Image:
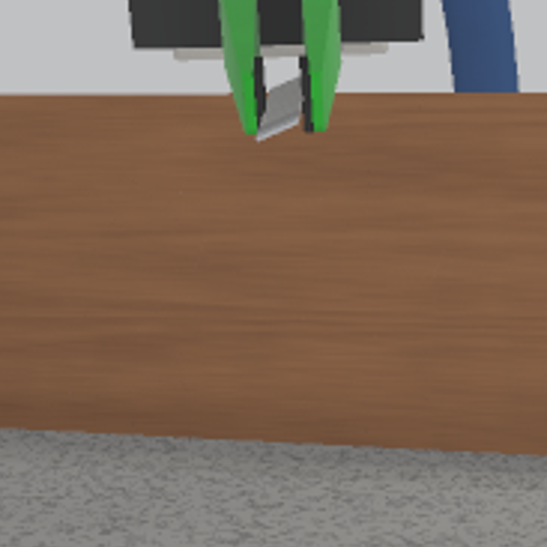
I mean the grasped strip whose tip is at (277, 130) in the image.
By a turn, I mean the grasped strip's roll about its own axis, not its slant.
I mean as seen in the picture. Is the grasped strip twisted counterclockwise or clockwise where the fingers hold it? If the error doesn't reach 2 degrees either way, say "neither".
counterclockwise
